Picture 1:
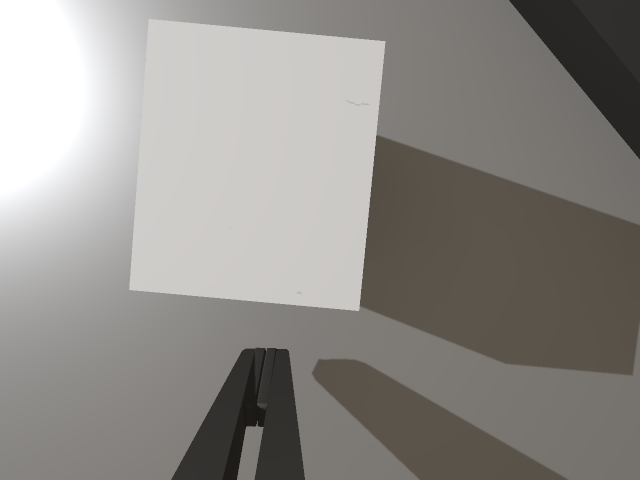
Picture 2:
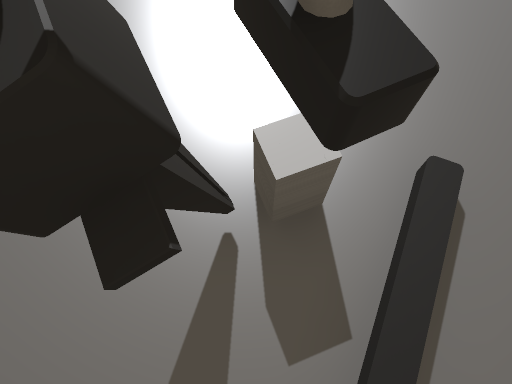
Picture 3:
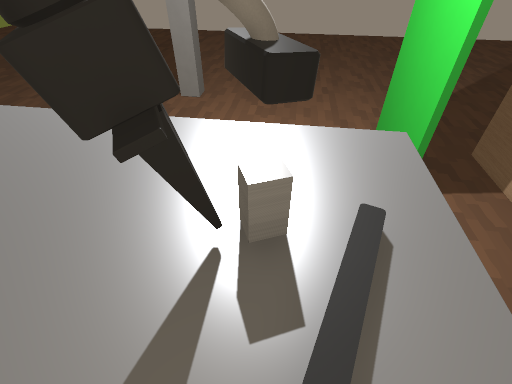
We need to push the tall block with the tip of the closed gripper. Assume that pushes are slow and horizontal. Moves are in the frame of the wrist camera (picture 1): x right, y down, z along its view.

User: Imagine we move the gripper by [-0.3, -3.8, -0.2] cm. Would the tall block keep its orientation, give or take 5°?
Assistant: No
